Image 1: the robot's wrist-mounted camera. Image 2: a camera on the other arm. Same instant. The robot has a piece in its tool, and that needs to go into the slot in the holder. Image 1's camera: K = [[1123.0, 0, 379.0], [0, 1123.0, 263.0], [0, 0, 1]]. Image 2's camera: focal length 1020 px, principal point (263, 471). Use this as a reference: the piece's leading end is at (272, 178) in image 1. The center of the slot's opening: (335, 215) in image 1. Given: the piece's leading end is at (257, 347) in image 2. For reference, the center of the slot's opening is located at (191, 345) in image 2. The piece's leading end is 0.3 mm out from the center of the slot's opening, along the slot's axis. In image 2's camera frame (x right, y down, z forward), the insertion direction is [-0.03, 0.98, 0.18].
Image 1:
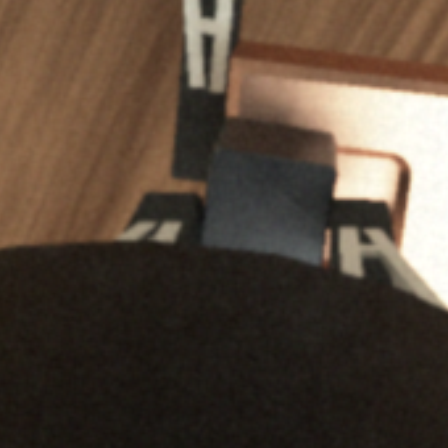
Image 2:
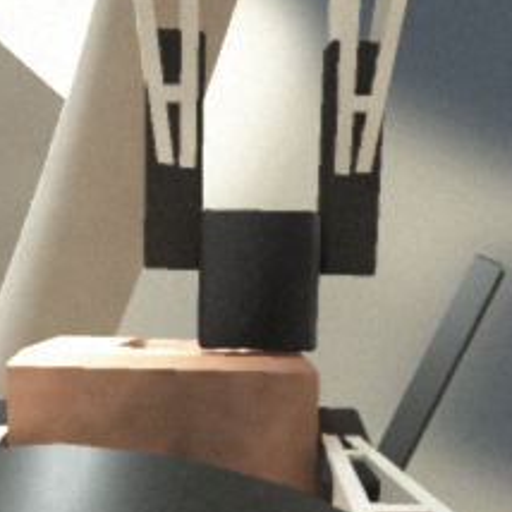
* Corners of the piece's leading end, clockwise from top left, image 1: (226, 117), (334, 135), (316, 236), (212, 220)
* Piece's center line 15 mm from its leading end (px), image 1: (268, 203)
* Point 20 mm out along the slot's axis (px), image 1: (336, 252)
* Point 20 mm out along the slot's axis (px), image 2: (193, 230)
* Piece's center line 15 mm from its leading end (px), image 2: (259, 259)
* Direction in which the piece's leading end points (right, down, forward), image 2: [-0.02, 0.98, 0.17]
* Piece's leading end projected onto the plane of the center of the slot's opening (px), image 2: (257, 349)
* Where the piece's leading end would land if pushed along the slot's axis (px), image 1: (272, 177)
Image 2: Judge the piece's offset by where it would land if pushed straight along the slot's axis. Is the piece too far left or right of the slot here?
right
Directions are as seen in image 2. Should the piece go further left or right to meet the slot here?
left
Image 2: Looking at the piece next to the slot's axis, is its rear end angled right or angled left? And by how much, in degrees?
0°
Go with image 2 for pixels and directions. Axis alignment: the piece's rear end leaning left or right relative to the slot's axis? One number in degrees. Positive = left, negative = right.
0
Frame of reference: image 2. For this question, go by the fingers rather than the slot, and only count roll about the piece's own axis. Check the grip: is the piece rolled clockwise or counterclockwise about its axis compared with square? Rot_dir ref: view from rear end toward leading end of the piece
Clockwise
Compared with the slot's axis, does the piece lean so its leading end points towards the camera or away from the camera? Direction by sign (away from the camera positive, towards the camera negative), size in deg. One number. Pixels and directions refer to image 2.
-1
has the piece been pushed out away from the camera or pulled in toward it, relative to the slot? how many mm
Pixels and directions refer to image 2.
pulled in toward the camera, 5.5 mm
